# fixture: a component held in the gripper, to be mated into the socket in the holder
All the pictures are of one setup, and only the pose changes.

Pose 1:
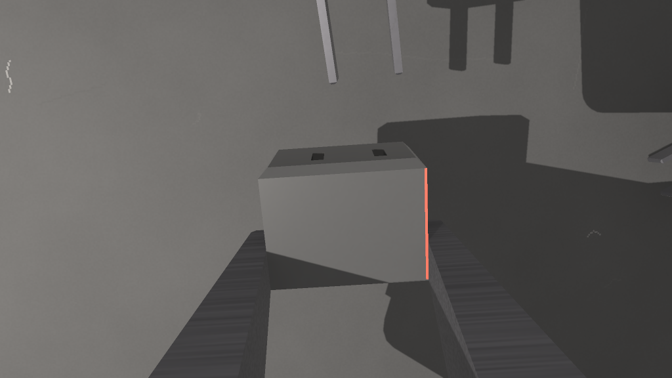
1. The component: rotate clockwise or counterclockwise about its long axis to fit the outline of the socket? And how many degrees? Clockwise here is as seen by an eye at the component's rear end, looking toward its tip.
4.4 degrees counterclockwise
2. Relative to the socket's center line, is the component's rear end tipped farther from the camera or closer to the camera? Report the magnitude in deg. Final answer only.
4.9 degrees closer
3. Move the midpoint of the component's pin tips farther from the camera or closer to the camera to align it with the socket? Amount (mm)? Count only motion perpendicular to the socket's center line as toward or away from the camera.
0.3 mm closer

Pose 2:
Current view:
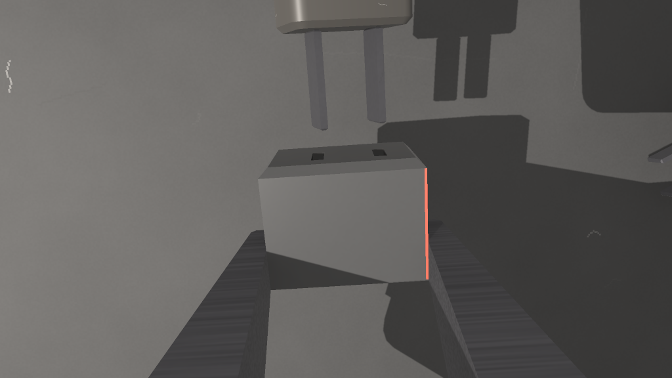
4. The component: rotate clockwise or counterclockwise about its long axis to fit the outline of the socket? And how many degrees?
19.6 degrees clockwise
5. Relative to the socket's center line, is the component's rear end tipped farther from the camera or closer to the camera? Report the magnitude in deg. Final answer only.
0.5 degrees closer
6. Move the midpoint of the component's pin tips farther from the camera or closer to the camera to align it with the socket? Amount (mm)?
2.3 mm closer
